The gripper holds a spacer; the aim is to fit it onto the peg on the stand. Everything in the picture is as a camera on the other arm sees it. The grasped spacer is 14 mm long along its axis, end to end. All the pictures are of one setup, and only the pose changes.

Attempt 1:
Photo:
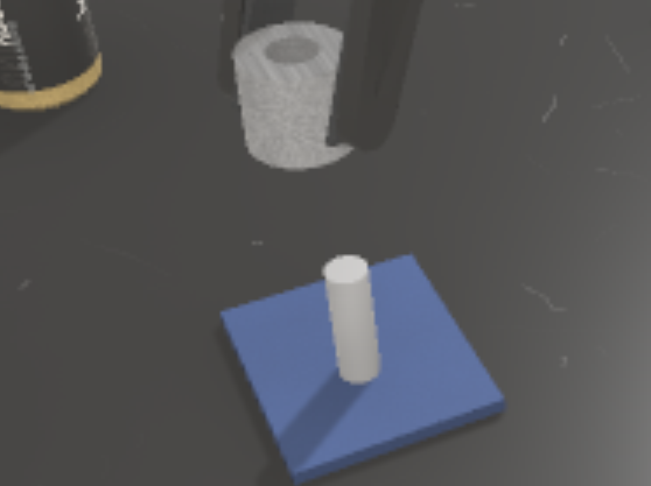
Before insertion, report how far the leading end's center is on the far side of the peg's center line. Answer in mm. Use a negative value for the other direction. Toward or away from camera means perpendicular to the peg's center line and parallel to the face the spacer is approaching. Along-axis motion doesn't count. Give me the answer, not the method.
-3.6
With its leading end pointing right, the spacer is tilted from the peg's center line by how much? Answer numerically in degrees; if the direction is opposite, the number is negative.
-1
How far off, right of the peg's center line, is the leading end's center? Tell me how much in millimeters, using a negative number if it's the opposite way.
-3.5
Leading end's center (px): (303, 139)
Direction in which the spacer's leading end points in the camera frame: [-0.02, 0.78, 0.62]

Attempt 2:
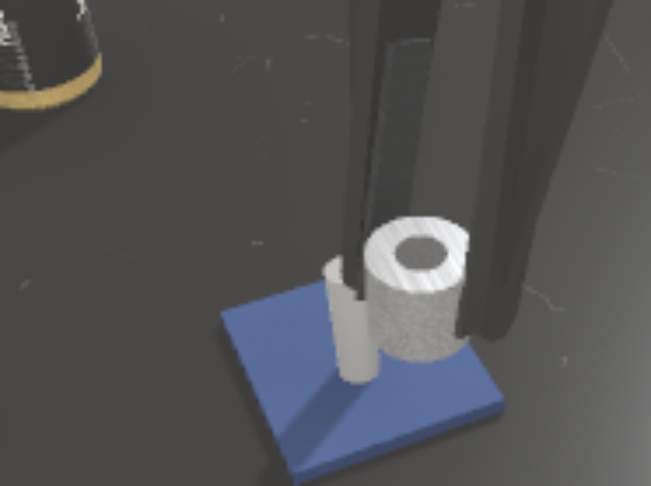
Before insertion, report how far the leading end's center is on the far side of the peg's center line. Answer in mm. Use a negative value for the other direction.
-18.5
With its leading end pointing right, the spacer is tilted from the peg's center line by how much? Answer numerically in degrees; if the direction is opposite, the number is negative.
-4
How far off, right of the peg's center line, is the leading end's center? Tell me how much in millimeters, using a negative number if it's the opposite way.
10.2
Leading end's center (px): (420, 324)
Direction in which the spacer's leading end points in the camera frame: [-0.08, 0.73, 0.68]

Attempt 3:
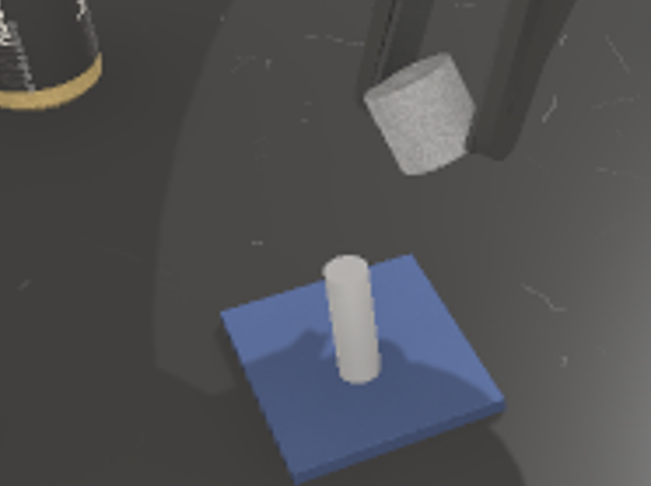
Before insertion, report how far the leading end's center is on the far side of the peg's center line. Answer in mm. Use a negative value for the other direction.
20.1
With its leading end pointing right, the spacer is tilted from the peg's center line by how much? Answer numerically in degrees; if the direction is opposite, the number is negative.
22
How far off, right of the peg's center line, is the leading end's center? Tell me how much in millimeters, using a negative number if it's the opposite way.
18.1
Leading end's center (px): (445, 152)
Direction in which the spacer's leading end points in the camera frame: [0.42, 0.84, 0.35]

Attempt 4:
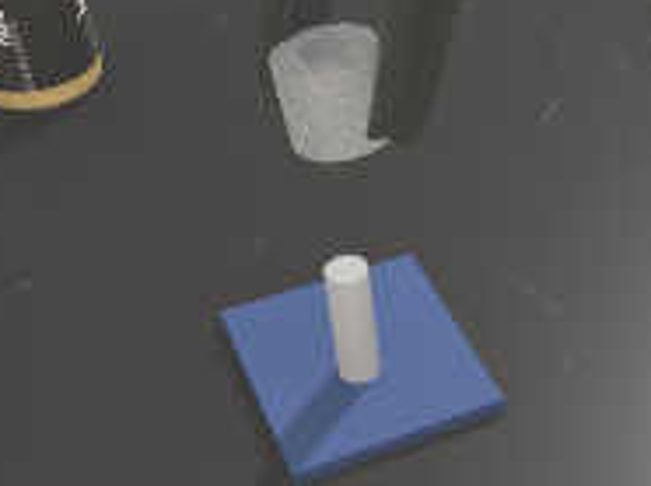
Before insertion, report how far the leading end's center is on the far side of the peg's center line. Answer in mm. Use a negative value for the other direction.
2.8
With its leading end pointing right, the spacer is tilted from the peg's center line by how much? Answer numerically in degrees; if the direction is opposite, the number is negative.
6
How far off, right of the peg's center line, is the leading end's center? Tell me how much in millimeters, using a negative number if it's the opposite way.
2.6
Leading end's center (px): (345, 134)
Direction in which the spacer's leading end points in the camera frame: [0.13, 0.80, 0.59]

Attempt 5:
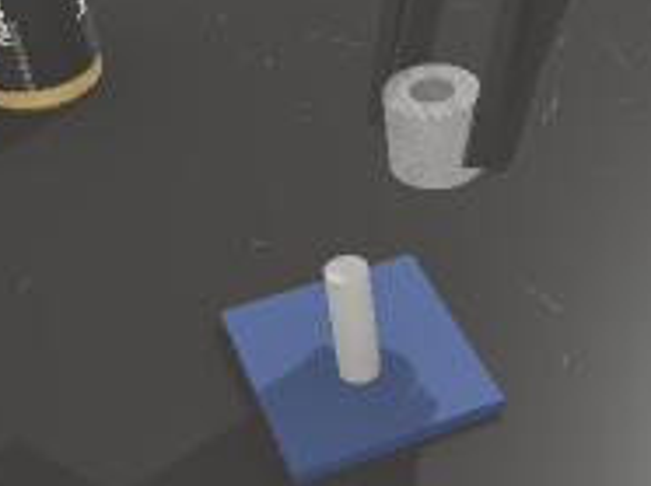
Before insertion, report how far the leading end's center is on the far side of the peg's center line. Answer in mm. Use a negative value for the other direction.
19.0
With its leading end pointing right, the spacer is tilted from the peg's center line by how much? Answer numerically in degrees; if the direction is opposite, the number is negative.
0
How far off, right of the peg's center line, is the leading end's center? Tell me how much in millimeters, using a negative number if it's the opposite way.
16.5
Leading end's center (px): (437, 162)
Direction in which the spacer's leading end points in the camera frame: [0.00, 0.76, 0.65]

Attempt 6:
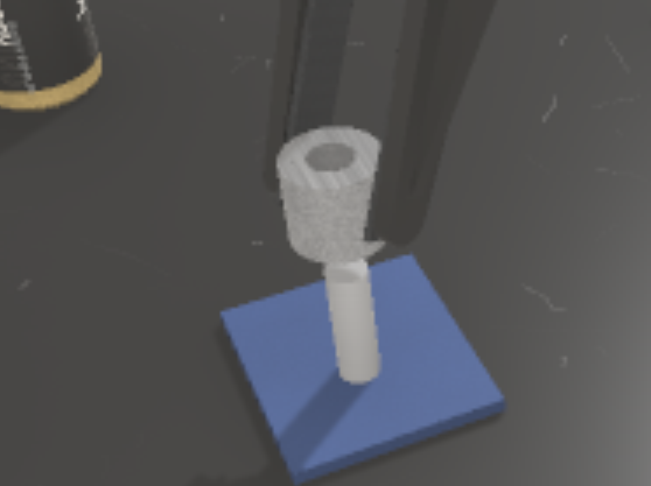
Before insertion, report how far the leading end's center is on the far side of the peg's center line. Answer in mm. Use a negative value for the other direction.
0.0
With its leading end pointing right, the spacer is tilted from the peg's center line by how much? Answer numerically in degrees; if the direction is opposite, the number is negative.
0
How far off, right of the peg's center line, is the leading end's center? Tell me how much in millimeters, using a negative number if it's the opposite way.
0.0
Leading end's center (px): (340, 232)
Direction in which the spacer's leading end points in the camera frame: [0.00, 0.76, 0.65]

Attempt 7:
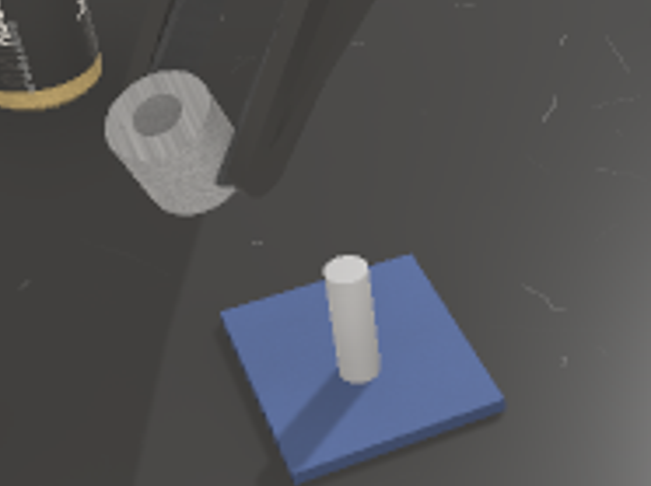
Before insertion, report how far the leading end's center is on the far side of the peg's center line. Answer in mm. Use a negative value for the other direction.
6.8
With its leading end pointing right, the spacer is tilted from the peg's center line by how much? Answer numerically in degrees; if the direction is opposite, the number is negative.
15
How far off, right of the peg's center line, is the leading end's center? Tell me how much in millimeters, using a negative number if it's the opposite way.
-19.2
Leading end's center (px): (199, 171)
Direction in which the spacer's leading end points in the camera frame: [0.19, 0.50, 0.84]

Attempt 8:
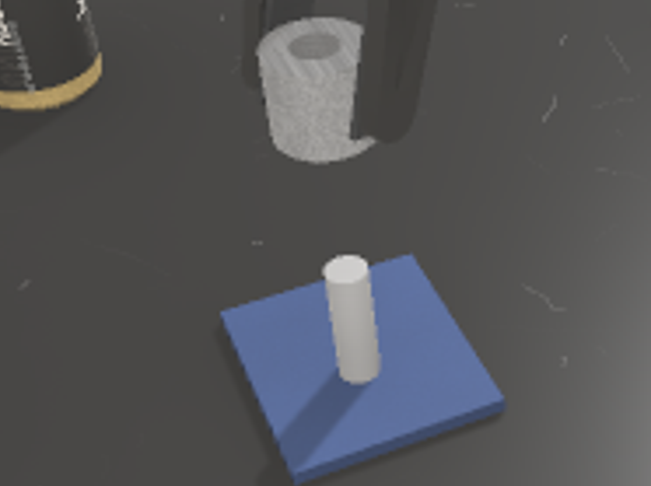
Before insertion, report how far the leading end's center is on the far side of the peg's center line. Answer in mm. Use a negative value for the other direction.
0.0
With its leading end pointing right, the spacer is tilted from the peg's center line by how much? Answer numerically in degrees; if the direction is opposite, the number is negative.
0
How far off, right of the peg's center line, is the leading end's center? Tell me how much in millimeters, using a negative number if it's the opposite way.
0.0
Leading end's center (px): (327, 131)
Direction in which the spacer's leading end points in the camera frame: [0.00, 0.76, 0.64]
